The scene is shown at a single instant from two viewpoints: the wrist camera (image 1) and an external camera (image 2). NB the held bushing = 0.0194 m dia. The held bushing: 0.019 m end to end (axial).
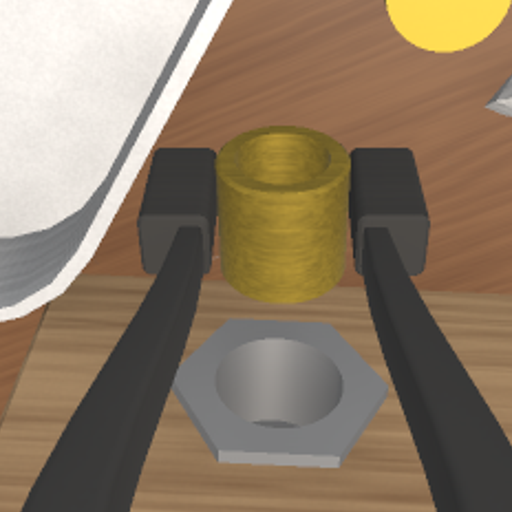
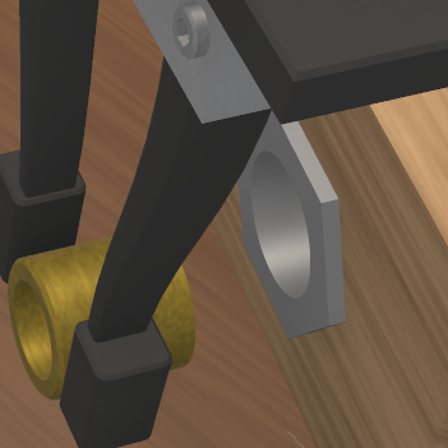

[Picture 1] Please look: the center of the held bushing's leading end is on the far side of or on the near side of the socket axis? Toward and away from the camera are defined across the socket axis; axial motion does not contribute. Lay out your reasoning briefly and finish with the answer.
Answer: Picture 1: leading end at (282, 261), socket at (279, 380)
Picture 2: leading end at (164, 297), socket at (279, 224)
Let g be the gap along the axis, d the offset away from picture 1's camera, and s the offset to the right in picture 1
s ≈ -0.7 mm
In picture 1 it looks 18.0 mm out along the axis: 0.74 g + 0.67 d = 18.0
In picture 2 it looks 17.0 mm out along the axis: 0.95 g + 0.28 d + 0.17 s = 17.0
Solving: g = 15.0 mm, d = 10.3 mm
Answer: far side
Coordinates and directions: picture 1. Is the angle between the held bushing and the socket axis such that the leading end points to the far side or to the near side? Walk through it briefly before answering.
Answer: If it were straight, the held bushing would be seen about 56° from end-on
It's seen about 51° from end-on
Its rear end leans 56 - 51 = 5° to the near side, so its leading end points to the far side
Answer: far side
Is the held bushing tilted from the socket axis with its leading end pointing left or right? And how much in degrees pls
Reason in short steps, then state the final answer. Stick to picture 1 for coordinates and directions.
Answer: Leading end at (282, 261)
10 mm back along its center line: (282, 209)
If it were straight, that would be at (286, 206)
The difference has a component of 3.5 px left
At about 6.72 px/mm, that's 3.5 / 6.72 = 0.5 mm
Its rear end leans asin(0.5 / 10) = 3° that way, so its leading end points right
Answer: 3 deg right
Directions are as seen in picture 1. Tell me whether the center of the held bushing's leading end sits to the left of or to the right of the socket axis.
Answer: left
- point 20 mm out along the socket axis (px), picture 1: (286, 274)
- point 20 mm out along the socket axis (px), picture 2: (135, 259)
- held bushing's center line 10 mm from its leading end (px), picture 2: (95, 314)
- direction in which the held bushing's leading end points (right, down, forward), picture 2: [0.94, -0.23, 0.24]
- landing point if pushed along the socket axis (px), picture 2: (270, 271)
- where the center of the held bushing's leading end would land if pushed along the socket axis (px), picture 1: (277, 338)
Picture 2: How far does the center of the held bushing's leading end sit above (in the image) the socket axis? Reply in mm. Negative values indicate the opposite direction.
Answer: -5.8
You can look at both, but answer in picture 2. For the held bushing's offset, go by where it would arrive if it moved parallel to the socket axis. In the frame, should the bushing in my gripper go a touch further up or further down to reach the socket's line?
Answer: up
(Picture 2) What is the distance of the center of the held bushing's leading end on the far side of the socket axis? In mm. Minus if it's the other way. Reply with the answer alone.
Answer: 8.1
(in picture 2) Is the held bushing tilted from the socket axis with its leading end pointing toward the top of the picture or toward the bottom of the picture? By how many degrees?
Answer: 0 deg
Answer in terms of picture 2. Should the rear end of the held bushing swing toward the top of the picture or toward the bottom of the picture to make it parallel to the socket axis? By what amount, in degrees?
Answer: 0 deg
